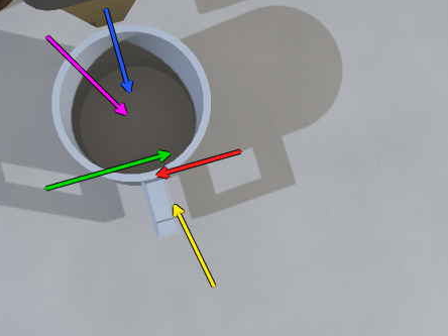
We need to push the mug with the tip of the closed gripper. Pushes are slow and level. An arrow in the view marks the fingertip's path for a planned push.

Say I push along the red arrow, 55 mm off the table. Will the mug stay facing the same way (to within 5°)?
No.

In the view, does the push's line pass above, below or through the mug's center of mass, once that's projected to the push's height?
Below it

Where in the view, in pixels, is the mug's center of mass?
(138, 126)

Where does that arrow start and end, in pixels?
From (239, 151) to (158, 174)
